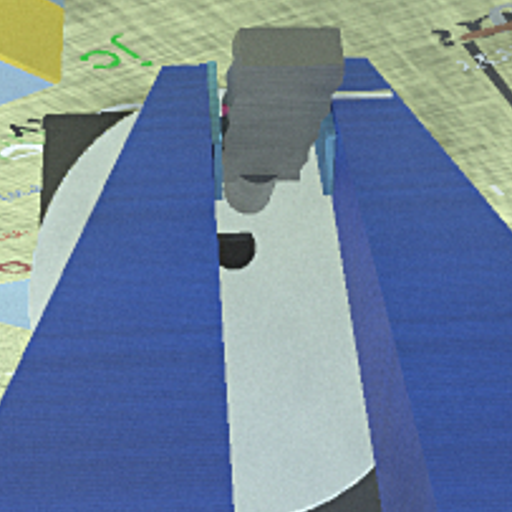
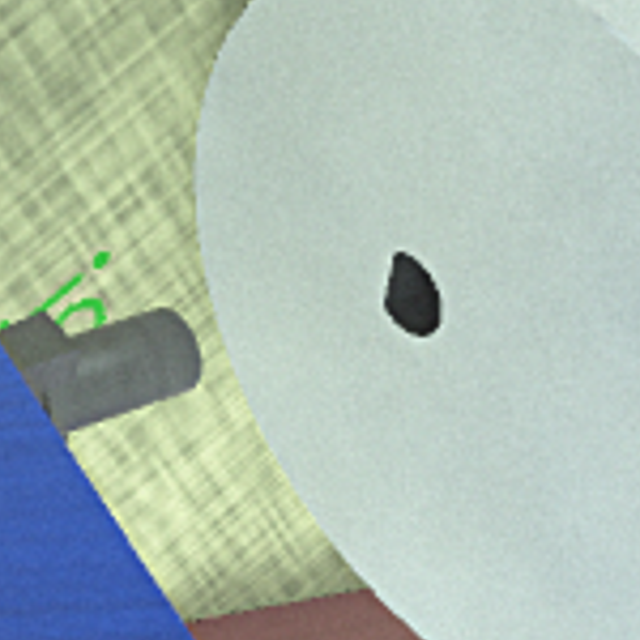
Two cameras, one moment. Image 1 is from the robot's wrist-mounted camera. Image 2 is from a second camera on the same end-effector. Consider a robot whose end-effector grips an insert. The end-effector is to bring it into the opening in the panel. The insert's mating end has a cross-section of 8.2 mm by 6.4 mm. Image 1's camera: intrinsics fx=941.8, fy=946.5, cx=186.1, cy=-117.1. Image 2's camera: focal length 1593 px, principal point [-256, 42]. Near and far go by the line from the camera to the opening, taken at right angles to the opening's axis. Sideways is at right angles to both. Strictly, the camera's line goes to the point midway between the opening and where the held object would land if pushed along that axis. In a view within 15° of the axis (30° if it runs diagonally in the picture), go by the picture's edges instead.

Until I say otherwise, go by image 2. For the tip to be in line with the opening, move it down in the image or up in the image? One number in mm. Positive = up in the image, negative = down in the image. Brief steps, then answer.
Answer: Tip at [175, 348], opening at [408, 293]
Gap along the axis ≈ 25.9 mm
Pushed straight in, it lands at [393, 267]
Its miss has a component of 30.2 px up in the image
Scale that way ≈ 10.72 px/mm
Offset = 30.2 / 10.72 = 2.8 mm
Final answer: -2.8
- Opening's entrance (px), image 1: [233, 246]
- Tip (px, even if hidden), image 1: [247, 191]
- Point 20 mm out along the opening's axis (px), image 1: [237, 215]
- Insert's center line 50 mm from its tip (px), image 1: [285, 65]
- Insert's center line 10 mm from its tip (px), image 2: [84, 378]
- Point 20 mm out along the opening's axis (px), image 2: [241, 357]
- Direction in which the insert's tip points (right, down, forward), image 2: [0.91, -0.20, 0.36]
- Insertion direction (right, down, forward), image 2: [0.91, -0.24, 0.33]
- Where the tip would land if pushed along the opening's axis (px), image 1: [241, 233]
